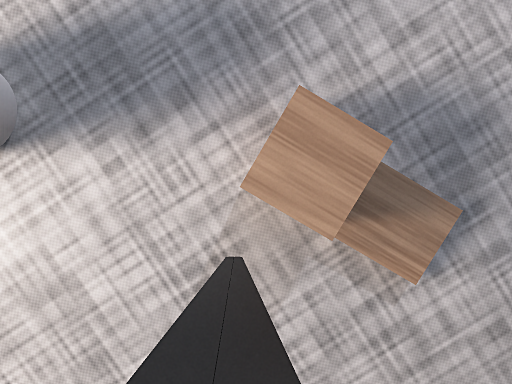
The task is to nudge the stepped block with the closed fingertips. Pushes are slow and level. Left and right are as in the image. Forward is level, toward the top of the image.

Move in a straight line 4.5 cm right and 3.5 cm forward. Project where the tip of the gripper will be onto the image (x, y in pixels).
[331, 187]

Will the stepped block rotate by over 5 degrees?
No.

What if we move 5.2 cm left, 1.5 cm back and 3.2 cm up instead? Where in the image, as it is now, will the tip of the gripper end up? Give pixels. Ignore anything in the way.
[84, 328]

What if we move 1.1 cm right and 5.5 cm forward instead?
[258, 143]

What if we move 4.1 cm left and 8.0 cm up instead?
[3, 376]
